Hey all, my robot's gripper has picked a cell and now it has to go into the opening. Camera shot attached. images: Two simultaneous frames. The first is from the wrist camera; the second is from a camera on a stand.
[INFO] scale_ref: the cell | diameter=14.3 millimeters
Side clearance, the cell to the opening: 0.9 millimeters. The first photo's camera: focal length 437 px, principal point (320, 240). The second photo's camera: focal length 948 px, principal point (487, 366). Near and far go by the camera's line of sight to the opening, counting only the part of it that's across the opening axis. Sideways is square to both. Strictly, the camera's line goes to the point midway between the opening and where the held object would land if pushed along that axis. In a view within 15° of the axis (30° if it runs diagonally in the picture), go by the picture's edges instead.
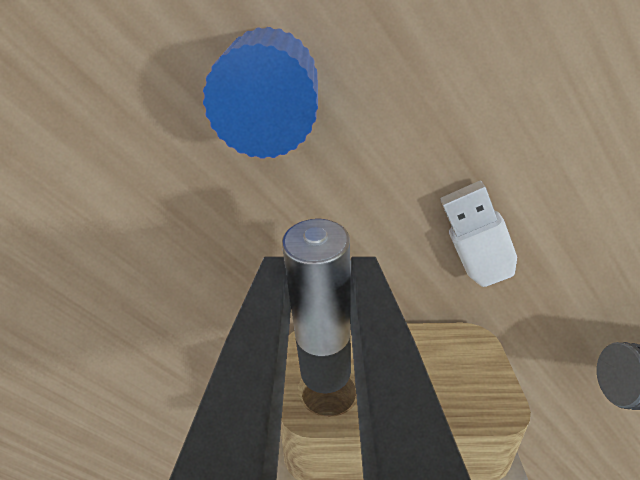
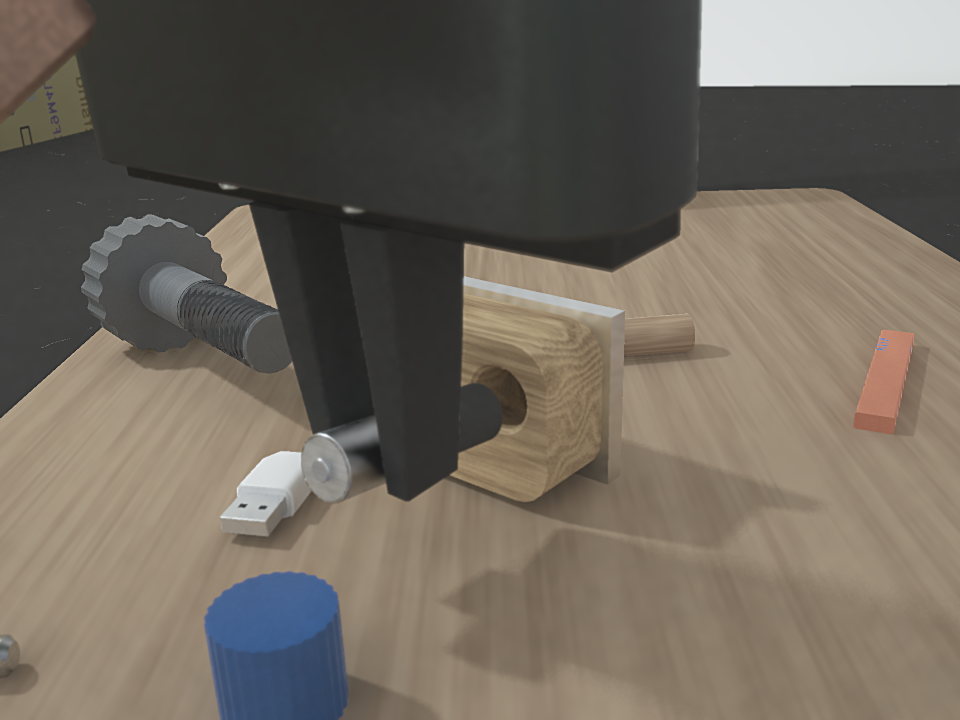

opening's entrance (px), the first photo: (328, 389)
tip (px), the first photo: (325, 370)
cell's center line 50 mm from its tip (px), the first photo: (315, 238)
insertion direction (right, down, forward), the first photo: [0.02, 0.83, 0.56]
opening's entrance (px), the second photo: (498, 399)
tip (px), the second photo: (479, 411)
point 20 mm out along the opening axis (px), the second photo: (443, 428)
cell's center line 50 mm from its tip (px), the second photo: (324, 469)
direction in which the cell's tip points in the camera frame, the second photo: [0.61, -0.19, 0.77]
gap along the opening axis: 8.2 mm
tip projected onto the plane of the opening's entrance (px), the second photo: (501, 400)
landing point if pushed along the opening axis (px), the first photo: (325, 389)
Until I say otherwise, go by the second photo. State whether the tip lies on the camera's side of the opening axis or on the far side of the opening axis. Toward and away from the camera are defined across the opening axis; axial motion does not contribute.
camera's side
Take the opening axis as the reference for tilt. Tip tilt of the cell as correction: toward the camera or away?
As correction, the tip should be tilted 6° toward the camera.
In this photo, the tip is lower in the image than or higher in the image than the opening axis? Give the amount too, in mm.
lower, 0.4 mm
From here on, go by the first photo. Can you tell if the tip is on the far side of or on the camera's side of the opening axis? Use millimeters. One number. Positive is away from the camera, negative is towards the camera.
-0.1
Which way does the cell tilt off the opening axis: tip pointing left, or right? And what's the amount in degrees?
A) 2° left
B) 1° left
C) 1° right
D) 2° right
D
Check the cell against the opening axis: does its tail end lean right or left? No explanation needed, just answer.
left
